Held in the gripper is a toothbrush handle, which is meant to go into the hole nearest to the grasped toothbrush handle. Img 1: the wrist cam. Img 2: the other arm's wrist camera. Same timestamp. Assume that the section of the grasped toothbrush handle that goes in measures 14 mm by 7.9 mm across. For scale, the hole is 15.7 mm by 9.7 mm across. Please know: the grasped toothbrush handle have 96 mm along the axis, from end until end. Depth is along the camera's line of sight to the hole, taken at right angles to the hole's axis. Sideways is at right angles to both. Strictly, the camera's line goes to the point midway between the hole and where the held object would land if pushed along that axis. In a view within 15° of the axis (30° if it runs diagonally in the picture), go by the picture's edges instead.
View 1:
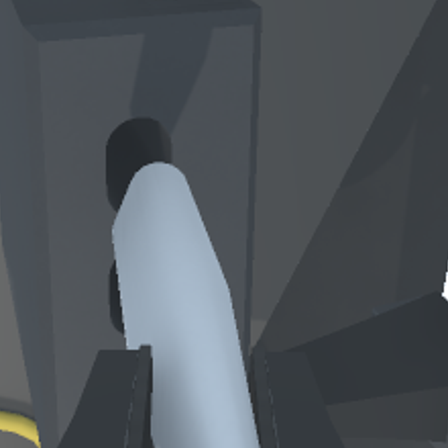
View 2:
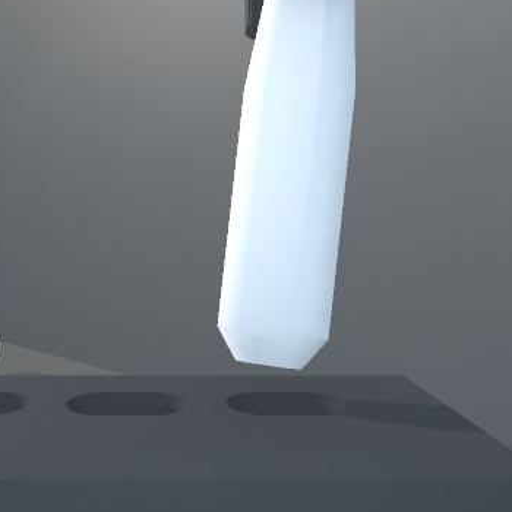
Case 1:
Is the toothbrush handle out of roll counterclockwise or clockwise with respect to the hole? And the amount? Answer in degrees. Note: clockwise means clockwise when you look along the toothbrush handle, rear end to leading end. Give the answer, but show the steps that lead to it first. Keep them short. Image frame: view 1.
Across its leading end, its midline runs from [131, 195] to [163, 206]
Matched to the hole, that would run from [130, 201] to [164, 199]
So it's rolled about 23° clockwise
Final answer: clockwise, 23°
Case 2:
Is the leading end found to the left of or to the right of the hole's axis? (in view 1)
left
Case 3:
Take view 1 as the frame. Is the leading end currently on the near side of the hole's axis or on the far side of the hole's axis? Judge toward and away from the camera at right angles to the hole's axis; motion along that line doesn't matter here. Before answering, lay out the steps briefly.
View 1: leading end at [147, 200], hole at [139, 168]
View 2: leading end at [268, 364], hole at [287, 403]
Let g be the gap along the axis, d the offset away from view 1's camera, and s the offset to the right in view 1
s ≈ -1.1 mm
In view 1 it looks 4.4 mm out along the axis: 0.48 g + 0.88 d + 0.01 s = 4.4
In view 2 it looks 4.7 mm out along the axis: 0.95 g - 0.18 d - 0.24 s = 4.7
Solving: g = 5.1 mm, d = 2.2 mm
Final answer: far side
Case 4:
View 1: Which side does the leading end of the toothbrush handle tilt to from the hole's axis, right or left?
right
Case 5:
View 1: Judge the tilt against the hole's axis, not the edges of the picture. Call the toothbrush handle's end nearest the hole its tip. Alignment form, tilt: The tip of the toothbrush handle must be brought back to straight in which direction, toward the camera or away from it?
The tip must be brought back 10° toward the camera.
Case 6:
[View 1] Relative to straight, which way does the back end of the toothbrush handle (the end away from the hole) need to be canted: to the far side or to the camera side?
Far side
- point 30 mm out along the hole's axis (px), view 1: [201, 281]
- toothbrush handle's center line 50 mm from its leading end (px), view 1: [200, 414]
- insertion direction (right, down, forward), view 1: [-0.26, -0.32, 0.91]
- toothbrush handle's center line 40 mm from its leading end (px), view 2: [302, 53]
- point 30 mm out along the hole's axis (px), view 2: [293, 164]
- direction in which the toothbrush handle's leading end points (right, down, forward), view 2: [-0.12, 0.99, -0.03]
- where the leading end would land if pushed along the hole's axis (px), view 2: [267, 403]
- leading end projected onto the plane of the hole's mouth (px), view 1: [138, 184]
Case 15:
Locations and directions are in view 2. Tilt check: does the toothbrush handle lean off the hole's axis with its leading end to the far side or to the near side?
near side
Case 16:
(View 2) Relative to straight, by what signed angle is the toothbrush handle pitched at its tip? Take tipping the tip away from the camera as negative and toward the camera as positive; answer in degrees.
+10°
